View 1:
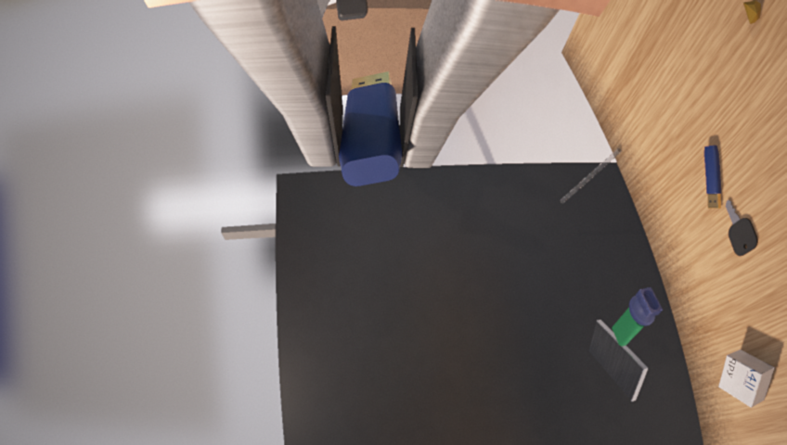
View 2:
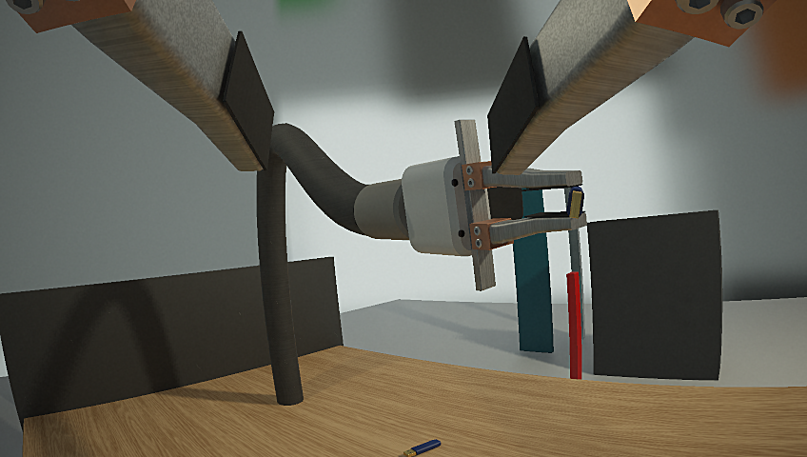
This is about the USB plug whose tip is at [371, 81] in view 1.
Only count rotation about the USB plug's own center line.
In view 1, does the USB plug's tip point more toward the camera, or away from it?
away

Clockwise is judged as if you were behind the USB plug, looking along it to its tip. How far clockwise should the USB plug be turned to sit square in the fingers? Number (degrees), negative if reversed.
14

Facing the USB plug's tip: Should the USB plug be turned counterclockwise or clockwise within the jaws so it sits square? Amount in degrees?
counterclockwise, 14°
